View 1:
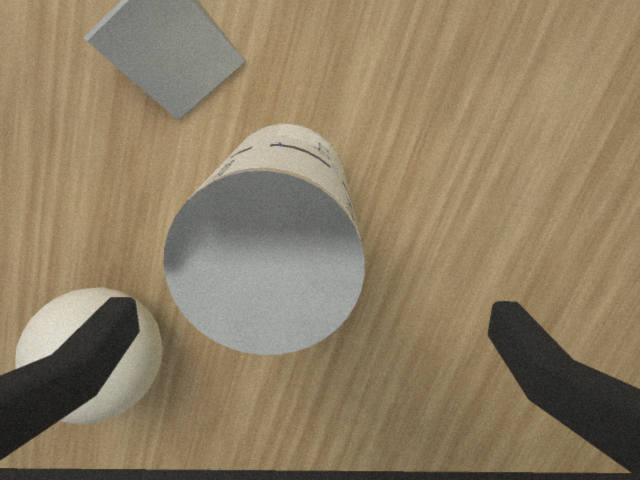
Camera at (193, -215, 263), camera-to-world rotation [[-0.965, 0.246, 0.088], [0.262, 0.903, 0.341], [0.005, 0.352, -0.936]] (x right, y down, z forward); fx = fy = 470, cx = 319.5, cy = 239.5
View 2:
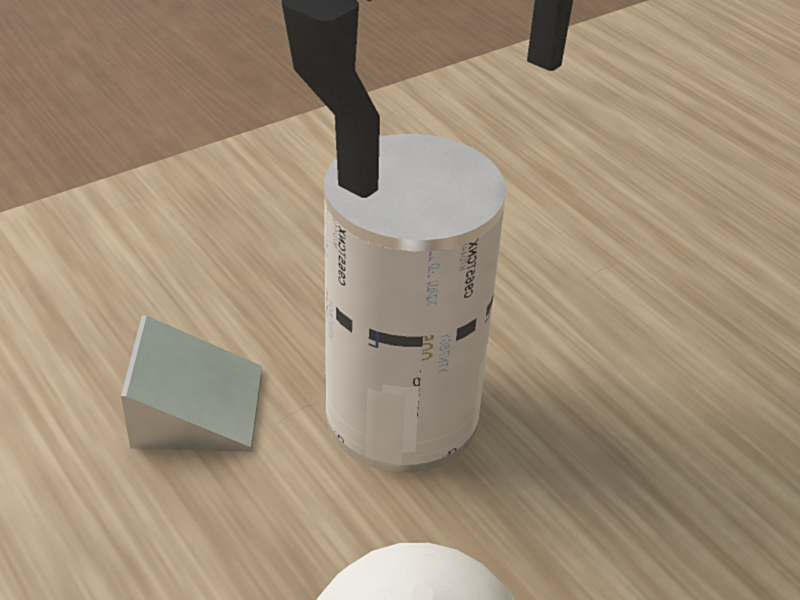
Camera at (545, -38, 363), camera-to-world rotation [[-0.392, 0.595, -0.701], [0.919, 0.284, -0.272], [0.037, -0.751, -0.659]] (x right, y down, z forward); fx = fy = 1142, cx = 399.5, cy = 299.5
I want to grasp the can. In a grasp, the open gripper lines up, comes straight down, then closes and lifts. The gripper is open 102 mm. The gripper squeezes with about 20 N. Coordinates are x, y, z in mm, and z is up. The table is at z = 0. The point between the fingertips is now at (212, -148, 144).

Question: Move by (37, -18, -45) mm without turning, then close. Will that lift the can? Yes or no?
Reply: No
